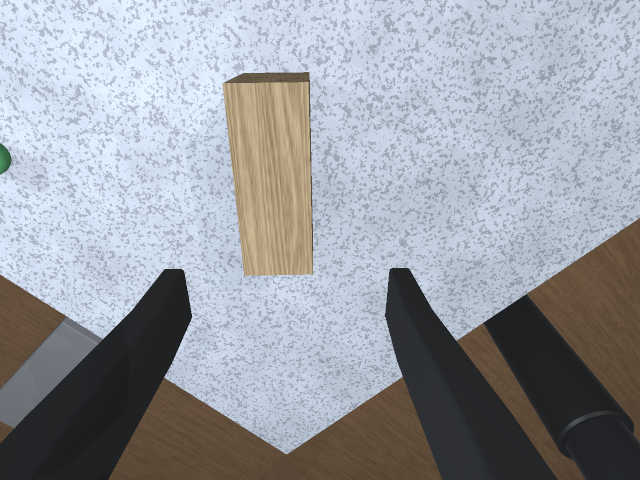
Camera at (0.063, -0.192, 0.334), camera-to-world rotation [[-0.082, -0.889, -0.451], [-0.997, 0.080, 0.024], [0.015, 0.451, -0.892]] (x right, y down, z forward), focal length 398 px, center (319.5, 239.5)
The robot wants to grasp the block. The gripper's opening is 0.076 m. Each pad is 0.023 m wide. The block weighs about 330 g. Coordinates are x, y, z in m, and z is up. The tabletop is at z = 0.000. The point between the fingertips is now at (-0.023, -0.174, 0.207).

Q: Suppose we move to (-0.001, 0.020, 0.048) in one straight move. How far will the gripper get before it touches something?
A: All the way

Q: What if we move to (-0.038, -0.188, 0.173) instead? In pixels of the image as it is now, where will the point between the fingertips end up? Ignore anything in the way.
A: (325, 277)

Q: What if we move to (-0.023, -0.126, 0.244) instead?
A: (121, 376)

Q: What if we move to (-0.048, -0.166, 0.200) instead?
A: (275, 334)

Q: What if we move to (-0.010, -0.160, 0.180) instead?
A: (254, 235)

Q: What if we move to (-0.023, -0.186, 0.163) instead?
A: (316, 240)

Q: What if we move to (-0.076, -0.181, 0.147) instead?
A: (316, 309)

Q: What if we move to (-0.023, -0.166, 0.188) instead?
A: (270, 270)
